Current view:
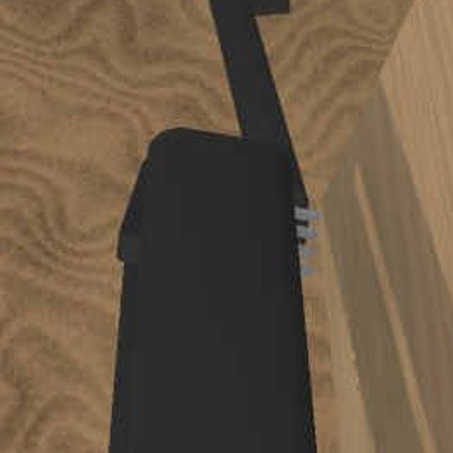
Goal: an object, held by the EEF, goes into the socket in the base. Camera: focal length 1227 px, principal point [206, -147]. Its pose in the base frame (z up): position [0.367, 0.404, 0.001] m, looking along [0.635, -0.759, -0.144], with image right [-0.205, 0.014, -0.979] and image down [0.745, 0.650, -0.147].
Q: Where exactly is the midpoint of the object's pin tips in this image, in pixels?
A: [316, 243]

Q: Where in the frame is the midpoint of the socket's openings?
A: [352, 348]

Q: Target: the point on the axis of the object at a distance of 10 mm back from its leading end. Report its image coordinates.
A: [216, 224]

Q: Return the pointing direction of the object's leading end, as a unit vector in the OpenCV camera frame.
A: [0.98, 0.16, -0.11]

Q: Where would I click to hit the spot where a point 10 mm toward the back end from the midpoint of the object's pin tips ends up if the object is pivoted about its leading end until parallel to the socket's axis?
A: [216, 233]

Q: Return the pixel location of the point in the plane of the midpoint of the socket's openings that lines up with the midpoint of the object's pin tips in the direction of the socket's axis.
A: [360, 248]

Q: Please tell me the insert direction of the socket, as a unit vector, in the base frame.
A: [0.00, 0.00, -1.00]

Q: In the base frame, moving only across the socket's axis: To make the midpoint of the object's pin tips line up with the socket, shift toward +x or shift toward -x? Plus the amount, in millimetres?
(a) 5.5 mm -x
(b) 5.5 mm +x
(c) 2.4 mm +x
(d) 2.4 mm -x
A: b

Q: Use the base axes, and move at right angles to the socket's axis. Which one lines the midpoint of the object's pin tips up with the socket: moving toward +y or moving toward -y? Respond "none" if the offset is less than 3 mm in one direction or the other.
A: +y

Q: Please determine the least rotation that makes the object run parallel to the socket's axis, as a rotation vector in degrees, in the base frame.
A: [-12, -9, 0]

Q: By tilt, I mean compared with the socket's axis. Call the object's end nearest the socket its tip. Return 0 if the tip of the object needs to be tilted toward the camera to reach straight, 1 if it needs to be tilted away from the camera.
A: 1

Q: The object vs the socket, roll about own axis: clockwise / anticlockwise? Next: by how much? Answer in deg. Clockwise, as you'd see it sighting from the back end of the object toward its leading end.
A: 14 degrees anticlockwise

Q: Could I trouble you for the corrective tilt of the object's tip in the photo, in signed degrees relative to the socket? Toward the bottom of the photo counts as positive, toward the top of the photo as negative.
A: -5°

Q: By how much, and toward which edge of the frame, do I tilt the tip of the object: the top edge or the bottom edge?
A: 5° toward the top edge
